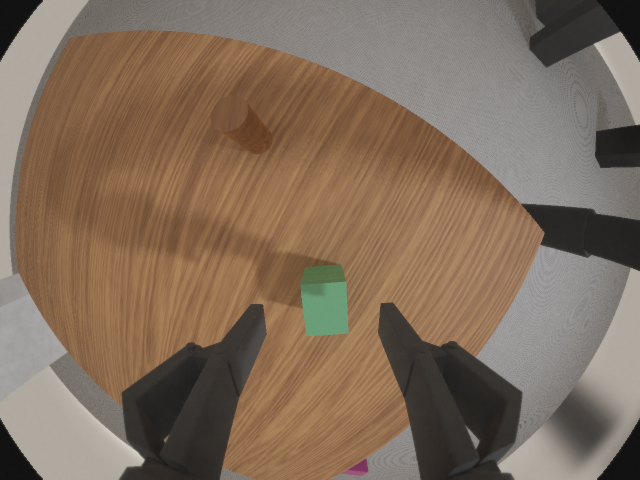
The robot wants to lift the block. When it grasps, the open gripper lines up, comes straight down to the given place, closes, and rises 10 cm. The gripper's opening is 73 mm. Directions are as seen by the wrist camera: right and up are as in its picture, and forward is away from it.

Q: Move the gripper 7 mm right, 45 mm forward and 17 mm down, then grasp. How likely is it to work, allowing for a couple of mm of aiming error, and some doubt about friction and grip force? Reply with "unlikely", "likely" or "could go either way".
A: could go either way
